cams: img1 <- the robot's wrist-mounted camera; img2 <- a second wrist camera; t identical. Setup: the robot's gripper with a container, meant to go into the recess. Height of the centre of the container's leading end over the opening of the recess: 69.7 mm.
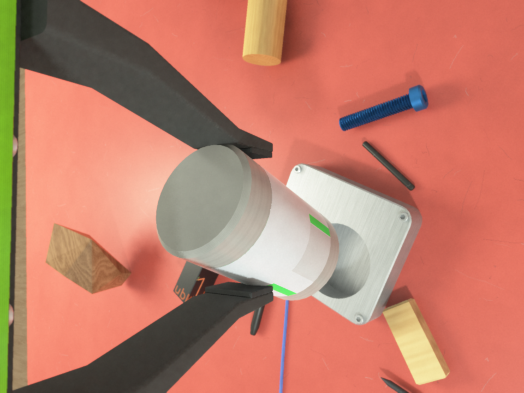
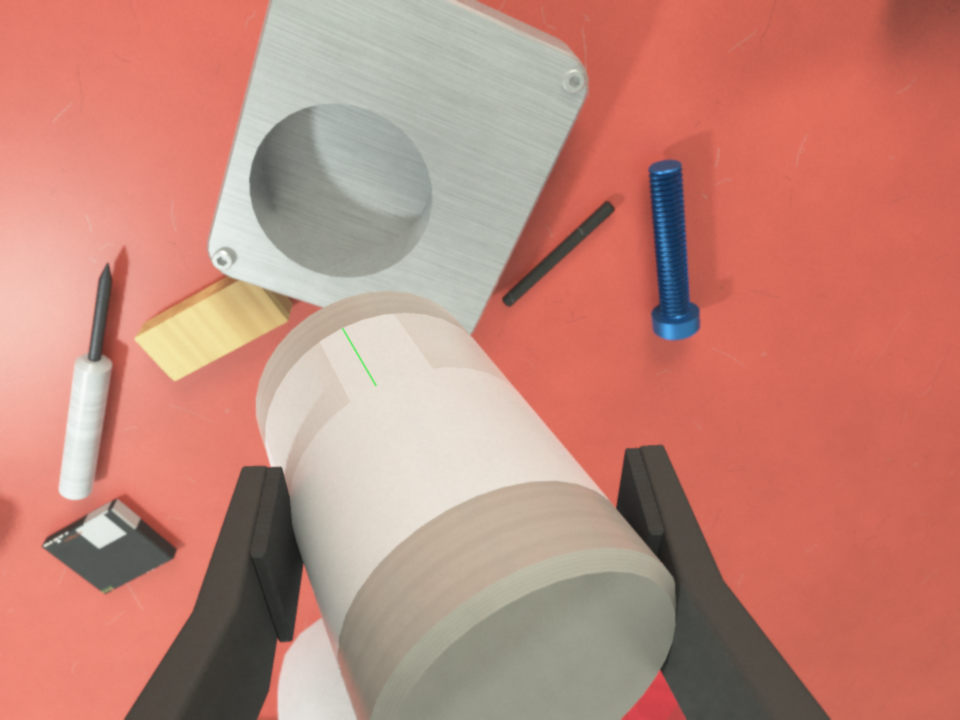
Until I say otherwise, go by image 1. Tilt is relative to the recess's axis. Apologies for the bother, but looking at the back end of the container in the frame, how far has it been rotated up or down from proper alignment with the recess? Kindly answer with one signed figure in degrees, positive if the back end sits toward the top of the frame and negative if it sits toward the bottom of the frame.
+20°
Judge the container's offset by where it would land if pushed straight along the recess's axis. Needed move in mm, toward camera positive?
-18 mm
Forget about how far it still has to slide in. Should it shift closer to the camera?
No
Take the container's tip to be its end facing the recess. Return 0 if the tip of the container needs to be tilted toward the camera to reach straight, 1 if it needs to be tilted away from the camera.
0
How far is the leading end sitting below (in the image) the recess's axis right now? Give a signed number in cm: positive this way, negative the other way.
-0.7
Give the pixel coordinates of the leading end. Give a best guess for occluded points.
(298, 254)
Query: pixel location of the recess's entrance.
(334, 260)
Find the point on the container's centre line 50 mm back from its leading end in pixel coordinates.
(238, 220)
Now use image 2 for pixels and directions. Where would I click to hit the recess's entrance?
(341, 196)
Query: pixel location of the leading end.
(368, 388)
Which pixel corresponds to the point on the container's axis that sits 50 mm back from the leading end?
(463, 555)
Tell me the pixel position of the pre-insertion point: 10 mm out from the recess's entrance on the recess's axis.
(338, 209)
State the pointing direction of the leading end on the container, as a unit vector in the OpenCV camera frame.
[-0.41, -0.50, 0.76]
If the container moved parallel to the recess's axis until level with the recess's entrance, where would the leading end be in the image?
(384, 250)
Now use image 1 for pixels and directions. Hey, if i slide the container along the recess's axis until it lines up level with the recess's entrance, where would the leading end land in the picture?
(358, 246)
